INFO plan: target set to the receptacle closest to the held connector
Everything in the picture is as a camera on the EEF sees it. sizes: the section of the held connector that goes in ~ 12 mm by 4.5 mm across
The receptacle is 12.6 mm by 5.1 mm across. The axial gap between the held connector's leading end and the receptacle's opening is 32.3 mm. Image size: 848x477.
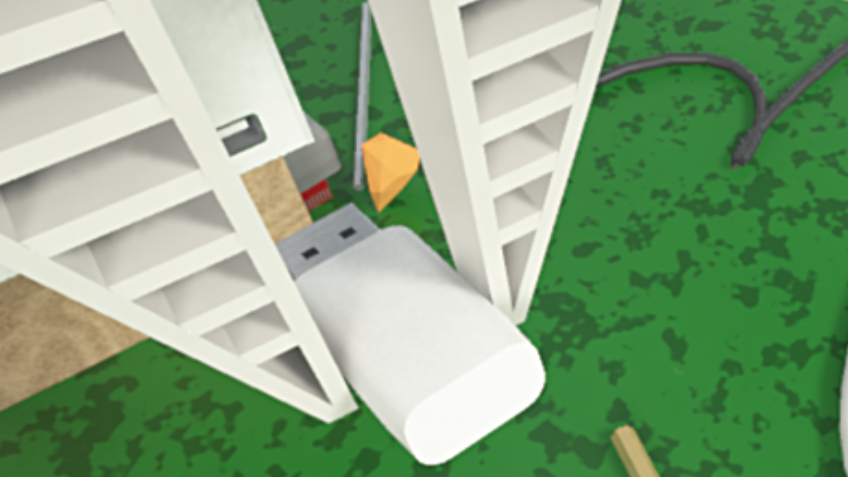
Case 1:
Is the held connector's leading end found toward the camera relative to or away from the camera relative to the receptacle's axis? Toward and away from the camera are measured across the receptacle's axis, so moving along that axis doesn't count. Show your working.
Tip at (317, 236), receptacle at (221, 143)
Gap along the axis ≈ 32.3 mm
Pushed straight in, it lands at (221, 106)
Its miss has a component of 32.3 px toward the camera
Scale that way ≈ 5.89 px/mm
Offset = 32.3 / 5.89 = 5.5 mm
Answer: Toward

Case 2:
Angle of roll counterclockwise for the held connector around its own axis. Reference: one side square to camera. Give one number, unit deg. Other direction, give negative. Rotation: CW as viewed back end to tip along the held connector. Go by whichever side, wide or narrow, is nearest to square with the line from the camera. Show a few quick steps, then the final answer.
Across its tip, its midline runs from (275, 259) to (357, 215)
Square to the camera, that would run from (281, 267) to (352, 207)
So it's rolled about 15° clockwise
Answer: -15

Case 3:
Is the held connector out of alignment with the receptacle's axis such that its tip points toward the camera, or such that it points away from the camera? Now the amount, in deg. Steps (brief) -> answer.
Tip at (317, 236)
30 mm back along its center line: (428, 352)
If it were straight, that would be at (427, 388)
The difference has a component of 25.5 px toward the camera
At about 5.12 px/mm, that's 25.5 / 5.12 = 5.0 mm
Its back end leans asin(5.0 / 30) = 10° that way, so its tip points away from the camera
Answer: 10° away
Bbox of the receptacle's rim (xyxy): [173, 113, 266, 173]
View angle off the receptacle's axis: 38°
